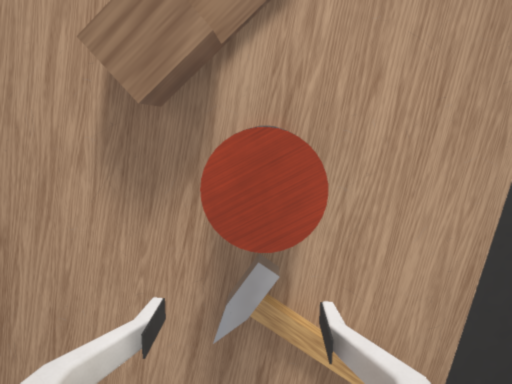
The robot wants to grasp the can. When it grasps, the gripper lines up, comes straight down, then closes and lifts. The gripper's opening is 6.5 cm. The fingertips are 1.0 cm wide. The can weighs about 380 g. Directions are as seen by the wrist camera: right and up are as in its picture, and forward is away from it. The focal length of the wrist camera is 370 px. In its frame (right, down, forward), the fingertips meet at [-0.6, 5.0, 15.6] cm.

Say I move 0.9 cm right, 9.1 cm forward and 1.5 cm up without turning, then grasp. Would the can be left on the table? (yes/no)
yes
